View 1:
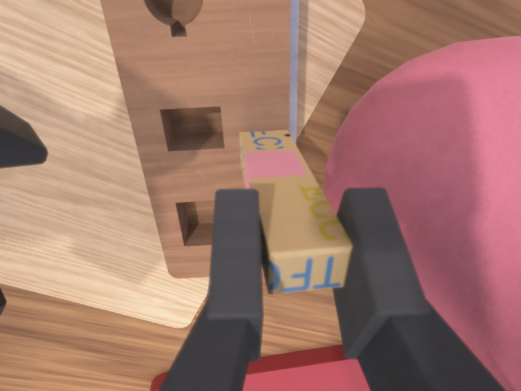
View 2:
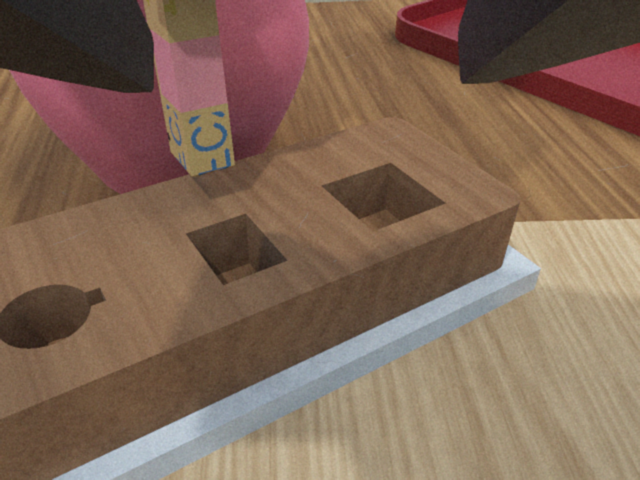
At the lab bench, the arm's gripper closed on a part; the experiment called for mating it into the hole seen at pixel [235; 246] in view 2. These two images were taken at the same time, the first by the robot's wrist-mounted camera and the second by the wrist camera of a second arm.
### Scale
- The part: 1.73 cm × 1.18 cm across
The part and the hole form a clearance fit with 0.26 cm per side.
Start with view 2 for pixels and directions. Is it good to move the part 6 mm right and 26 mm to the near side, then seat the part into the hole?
Not yet. Tilt the part's back end 5° to the near side, pivoting on its tip. Turn it 3° counterclockwise, as seen from its back end. Then make that move, and guide it straight in.
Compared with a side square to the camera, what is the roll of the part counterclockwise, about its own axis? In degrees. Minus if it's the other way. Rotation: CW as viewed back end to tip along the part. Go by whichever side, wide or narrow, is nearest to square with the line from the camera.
+16
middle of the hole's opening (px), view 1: (193, 129)
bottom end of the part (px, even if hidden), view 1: (263, 145)
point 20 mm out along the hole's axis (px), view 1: (186, 152)
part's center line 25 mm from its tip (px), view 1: (275, 179)
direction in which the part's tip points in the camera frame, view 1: [-0.14, -0.53, 0.84]
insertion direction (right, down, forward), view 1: [-0.04, -0.53, 0.84]
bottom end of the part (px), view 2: (202, 161)
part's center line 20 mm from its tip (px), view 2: (191, 88)
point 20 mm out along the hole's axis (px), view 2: (229, 178)
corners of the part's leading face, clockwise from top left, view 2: (175, 154), (210, 146), (230, 167), (194, 177)
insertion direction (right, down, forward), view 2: [-0.02, 0.78, 0.62]
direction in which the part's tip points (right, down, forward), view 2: [0.03, 0.83, 0.56]
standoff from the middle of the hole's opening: 10 mm
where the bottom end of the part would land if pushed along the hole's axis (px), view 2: (206, 191)
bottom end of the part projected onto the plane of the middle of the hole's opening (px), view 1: (261, 134)
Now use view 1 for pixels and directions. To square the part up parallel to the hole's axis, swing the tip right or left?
right
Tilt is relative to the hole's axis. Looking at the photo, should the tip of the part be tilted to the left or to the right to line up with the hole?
To the right.
